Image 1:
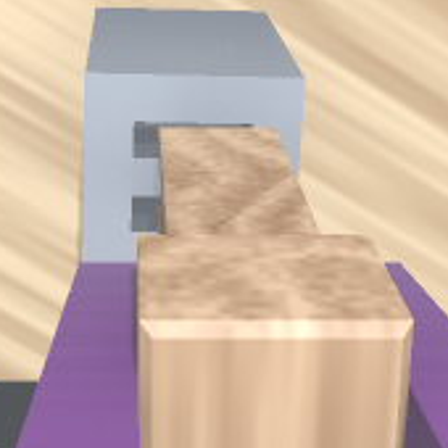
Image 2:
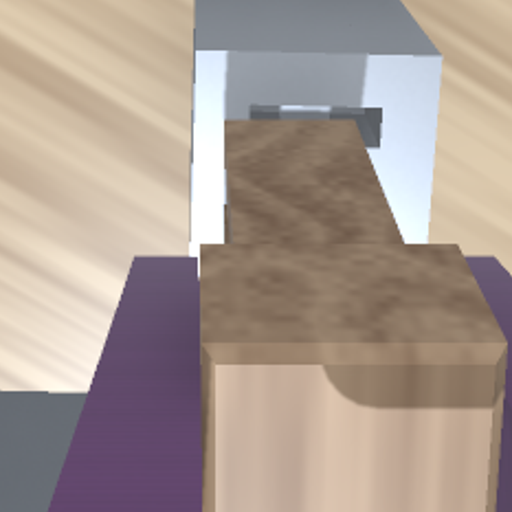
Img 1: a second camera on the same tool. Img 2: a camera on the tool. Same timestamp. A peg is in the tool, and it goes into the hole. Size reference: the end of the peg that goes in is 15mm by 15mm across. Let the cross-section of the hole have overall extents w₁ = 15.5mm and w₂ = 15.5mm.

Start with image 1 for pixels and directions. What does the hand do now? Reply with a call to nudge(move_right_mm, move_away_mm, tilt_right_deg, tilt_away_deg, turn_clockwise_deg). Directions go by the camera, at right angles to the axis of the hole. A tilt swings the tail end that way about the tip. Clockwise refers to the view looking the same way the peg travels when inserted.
nudge(-3.2, -0.1, 0, 0, 1)
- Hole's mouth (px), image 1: (190, 178)
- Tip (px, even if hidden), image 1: (215, 180)
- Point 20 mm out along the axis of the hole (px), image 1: (201, 246)
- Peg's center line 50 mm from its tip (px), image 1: (266, 415)
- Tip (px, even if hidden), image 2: (287, 177)
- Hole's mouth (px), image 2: (313, 168)
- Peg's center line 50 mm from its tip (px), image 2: (343, 448)
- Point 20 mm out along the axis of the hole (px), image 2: (333, 245)
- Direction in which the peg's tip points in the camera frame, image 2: [0.00, -0.23, 0.97]
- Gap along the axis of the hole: 1.8 mm
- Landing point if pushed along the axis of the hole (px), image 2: (286, 172)
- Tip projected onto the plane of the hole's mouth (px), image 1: (214, 175)
